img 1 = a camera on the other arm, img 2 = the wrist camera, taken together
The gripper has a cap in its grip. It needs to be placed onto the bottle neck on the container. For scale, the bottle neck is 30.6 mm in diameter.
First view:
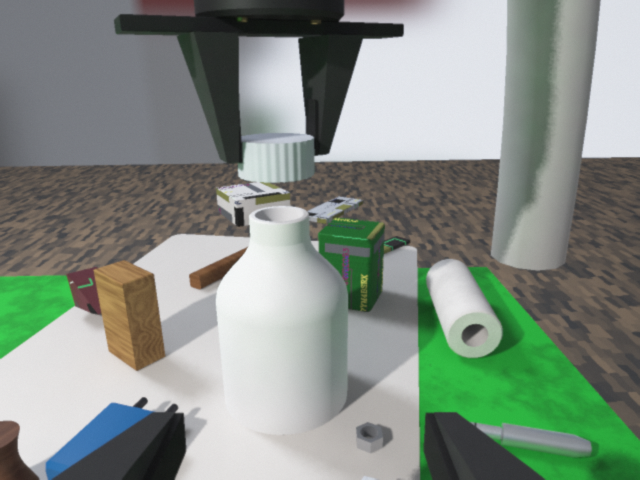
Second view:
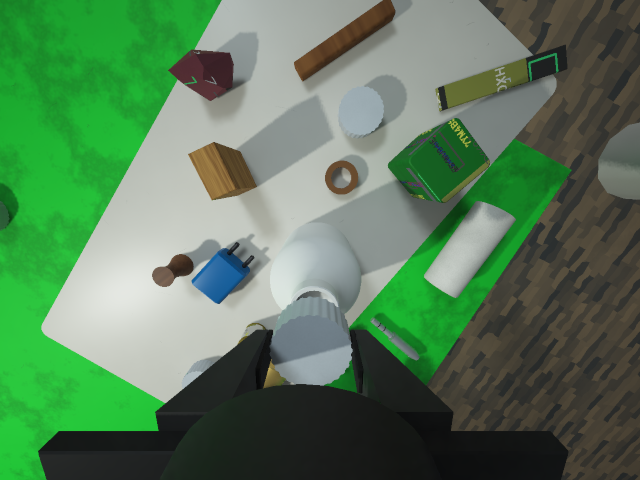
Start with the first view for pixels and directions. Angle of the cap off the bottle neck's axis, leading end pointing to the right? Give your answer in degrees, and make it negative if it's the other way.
-0.1
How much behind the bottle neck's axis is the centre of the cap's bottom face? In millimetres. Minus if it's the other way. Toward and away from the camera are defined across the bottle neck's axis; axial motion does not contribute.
0
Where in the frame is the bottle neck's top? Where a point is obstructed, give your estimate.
(279, 214)
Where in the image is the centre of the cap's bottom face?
(276, 174)
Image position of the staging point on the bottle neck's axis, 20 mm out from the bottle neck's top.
(277, 175)
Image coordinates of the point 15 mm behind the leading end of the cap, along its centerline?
(275, 143)
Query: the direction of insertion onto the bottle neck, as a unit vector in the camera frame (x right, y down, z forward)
[0.01, 0.94, 0.34]
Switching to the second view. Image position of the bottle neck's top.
(314, 310)
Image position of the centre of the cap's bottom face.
(312, 329)
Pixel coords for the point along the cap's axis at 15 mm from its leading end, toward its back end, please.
(311, 348)
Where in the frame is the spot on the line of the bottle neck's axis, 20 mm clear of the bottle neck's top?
(313, 329)
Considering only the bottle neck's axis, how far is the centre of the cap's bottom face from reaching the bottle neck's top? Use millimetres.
21 mm
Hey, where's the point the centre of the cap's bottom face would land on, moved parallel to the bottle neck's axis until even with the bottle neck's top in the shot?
(313, 309)
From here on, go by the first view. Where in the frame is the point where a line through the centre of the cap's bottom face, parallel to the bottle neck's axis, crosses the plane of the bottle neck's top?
(278, 214)
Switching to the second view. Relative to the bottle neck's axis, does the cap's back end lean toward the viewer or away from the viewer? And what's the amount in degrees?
Toward, 0.2 degrees
